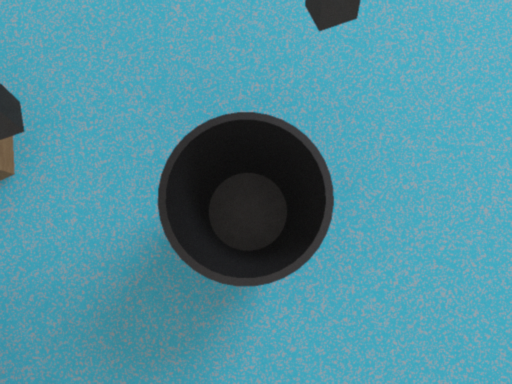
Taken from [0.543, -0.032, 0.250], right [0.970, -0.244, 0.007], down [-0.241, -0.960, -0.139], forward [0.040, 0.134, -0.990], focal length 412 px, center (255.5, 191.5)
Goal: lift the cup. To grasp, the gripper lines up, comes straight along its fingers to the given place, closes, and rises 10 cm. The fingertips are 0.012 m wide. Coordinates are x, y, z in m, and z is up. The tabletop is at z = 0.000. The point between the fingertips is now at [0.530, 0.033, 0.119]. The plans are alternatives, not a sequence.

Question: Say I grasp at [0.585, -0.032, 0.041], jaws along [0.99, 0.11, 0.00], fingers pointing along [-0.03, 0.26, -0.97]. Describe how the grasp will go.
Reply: A finger hits the cup on the way in.

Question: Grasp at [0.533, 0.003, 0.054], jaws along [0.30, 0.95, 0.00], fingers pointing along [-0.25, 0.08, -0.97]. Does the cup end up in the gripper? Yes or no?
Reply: Yes

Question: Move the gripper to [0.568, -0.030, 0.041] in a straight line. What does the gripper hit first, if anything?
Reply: The cup

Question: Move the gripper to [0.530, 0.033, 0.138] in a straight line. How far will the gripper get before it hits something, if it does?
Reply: All the way

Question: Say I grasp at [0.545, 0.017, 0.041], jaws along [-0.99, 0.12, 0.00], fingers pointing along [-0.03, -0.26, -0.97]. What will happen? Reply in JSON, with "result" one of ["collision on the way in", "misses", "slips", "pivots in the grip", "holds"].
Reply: {"result": "slips"}

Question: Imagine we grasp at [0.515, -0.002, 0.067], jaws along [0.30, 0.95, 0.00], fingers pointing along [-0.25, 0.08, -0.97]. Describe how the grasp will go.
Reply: It slips out as the fingers close.

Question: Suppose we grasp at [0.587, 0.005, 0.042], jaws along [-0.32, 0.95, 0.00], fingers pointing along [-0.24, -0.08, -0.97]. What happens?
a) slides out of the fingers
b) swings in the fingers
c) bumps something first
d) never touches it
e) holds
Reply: d

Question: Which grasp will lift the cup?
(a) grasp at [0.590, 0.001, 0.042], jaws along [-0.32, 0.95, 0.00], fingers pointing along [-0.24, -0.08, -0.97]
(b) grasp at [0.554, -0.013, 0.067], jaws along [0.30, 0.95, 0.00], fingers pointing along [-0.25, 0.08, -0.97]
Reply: (b)

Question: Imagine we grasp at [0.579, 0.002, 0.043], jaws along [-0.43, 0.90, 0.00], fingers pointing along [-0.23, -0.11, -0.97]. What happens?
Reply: A finger catches its edge, and pushes it aside.

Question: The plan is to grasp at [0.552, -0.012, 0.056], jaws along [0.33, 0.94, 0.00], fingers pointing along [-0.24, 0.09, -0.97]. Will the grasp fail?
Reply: No.

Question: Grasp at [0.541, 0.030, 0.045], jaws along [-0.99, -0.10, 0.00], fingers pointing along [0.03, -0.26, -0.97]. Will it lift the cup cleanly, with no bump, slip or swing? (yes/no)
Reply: no
